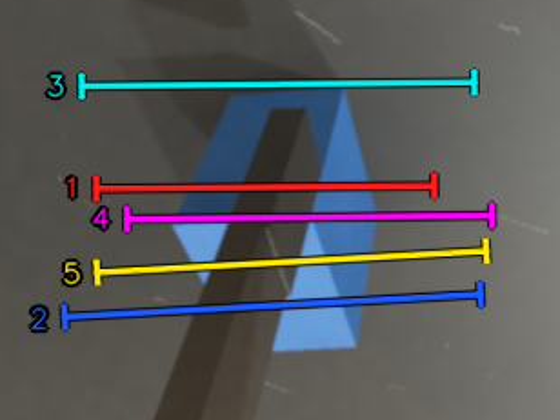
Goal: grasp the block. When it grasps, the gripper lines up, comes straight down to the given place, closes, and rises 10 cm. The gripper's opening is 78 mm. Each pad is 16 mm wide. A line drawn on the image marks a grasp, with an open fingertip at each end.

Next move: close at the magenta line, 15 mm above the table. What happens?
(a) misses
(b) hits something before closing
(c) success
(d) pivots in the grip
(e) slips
c
